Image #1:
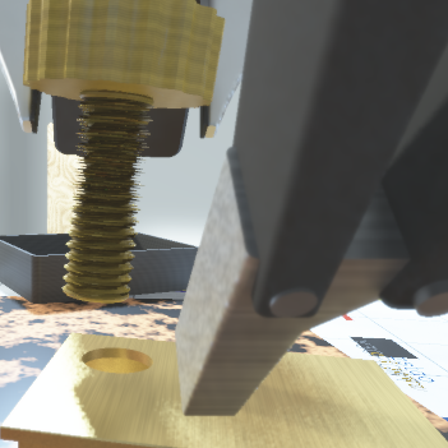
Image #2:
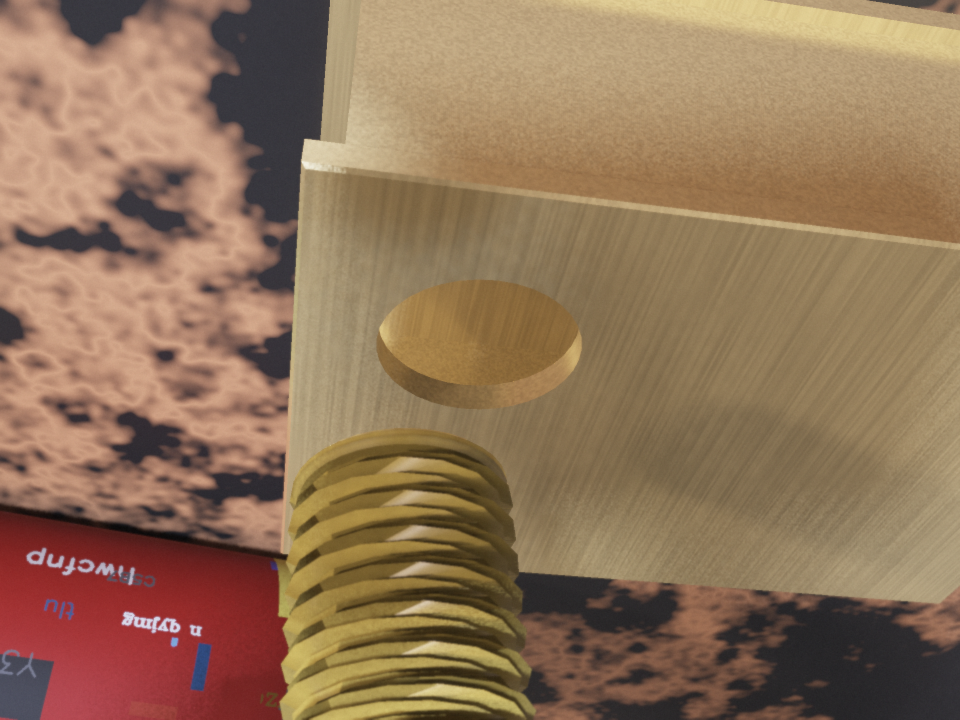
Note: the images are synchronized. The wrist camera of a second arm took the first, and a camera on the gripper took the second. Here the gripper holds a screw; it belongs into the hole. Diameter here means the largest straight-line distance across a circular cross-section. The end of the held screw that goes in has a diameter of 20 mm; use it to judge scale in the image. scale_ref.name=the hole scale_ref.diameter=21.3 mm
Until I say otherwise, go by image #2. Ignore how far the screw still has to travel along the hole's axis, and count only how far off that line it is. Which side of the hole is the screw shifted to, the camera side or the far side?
The camera side, 3 mm.

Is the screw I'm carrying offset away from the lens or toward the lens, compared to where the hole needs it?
It's offset toward the lens.

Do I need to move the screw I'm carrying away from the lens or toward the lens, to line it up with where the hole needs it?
I need to move it away from the lens.

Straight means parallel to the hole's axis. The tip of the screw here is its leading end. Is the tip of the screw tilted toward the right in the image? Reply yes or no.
no

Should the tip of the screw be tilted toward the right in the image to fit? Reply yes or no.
yes

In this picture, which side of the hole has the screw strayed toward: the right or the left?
It has strayed toward the left.

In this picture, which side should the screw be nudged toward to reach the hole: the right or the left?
It should be nudged toward the right.
